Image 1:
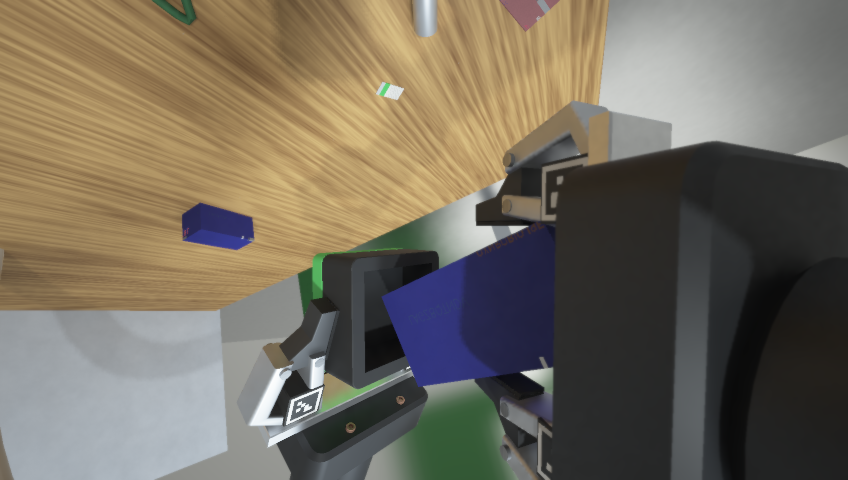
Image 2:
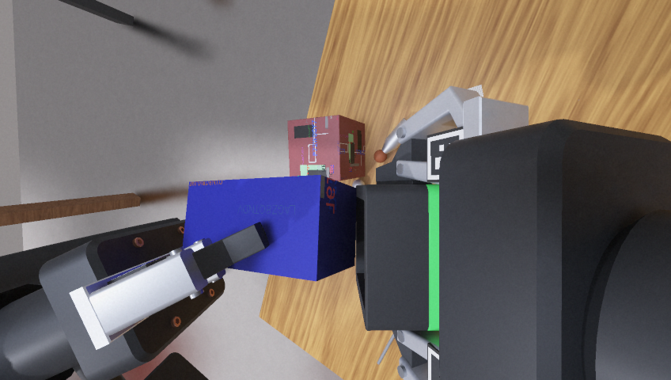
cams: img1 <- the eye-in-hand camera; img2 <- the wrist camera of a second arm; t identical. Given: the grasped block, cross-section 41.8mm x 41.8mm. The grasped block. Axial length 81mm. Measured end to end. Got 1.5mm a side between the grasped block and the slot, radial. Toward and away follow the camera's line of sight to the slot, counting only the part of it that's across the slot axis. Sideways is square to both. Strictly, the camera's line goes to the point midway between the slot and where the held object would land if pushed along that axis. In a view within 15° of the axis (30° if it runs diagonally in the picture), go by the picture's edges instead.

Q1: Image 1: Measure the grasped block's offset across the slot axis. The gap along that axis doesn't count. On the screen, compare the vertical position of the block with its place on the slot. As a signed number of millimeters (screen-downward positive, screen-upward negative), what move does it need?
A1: -1.8 mm
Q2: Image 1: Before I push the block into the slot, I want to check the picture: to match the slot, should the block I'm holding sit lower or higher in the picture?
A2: higher
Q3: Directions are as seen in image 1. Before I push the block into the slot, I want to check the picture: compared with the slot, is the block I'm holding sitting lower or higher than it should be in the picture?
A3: lower
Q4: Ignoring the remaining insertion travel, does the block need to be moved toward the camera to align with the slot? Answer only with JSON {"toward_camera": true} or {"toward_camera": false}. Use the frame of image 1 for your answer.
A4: {"toward_camera": true}
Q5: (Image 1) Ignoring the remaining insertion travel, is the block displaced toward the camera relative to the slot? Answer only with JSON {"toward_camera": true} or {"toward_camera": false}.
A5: {"toward_camera": false}
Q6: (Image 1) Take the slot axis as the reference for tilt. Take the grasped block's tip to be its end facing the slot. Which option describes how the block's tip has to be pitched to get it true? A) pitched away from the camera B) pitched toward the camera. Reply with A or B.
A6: B
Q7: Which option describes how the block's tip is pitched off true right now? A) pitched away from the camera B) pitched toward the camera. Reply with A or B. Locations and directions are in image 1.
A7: A
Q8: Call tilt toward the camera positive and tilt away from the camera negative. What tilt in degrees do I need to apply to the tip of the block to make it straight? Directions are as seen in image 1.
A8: +11°
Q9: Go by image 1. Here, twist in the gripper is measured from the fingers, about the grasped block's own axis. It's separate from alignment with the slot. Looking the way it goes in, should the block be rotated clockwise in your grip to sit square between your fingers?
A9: Yes
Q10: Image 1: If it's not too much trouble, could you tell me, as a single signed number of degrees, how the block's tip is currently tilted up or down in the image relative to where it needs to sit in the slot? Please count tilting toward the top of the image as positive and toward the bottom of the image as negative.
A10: -22°
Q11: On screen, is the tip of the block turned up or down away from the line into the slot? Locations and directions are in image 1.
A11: down
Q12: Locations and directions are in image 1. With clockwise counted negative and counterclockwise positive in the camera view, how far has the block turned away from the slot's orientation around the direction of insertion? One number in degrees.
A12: +8°
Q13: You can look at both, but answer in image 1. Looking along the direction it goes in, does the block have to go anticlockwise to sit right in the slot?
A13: No
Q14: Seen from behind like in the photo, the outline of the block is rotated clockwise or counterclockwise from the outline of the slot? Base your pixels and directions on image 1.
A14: counterclockwise
